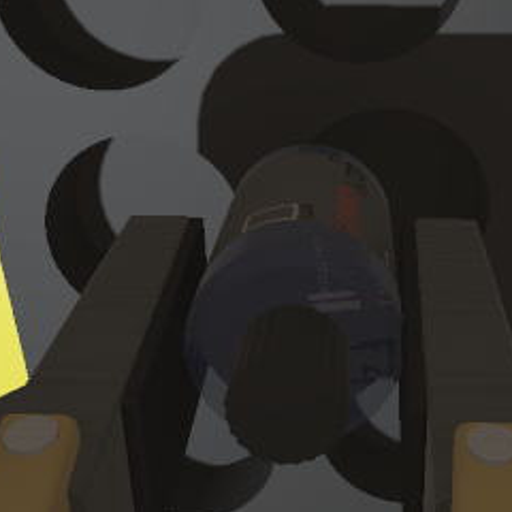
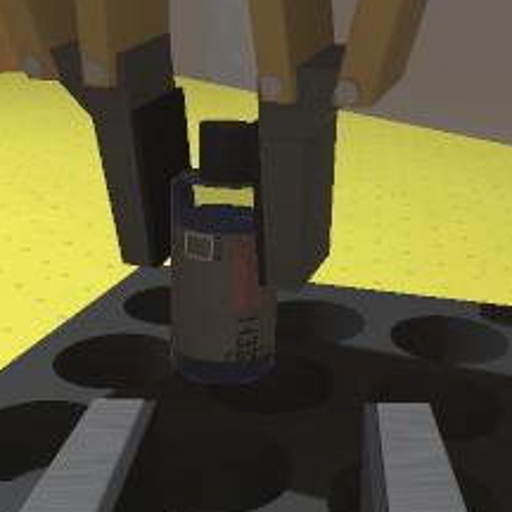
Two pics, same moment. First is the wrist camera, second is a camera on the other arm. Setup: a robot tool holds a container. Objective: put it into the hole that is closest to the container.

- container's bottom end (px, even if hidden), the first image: [310, 217]
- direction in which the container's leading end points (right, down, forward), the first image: [0.00, -0.28, 0.96]
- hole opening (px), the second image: [269, 381]
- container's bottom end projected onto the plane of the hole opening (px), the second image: [222, 373]
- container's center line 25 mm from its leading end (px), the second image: [224, 273]
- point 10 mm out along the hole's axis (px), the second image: [270, 345]
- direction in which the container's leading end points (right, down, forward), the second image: [-0.06, 0.90, 0.42]
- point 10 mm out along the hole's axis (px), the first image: [388, 228]
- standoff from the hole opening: 2.3 mm
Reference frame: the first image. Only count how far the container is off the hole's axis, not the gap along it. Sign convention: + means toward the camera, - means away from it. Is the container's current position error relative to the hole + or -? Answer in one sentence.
The error is -.
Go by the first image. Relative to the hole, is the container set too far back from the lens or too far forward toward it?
Too far back from the lens, 2.1 mm.
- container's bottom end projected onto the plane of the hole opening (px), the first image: [311, 212]
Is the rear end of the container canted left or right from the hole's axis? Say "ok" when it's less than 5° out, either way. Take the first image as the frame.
ok
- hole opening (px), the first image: [387, 207]
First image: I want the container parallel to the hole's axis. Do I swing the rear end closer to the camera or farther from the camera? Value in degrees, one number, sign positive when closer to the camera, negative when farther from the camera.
-1
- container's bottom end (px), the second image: [222, 365]
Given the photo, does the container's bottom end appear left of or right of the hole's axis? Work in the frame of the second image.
left
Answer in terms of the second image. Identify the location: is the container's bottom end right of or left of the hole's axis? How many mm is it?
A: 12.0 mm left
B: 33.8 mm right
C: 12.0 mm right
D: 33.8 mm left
A
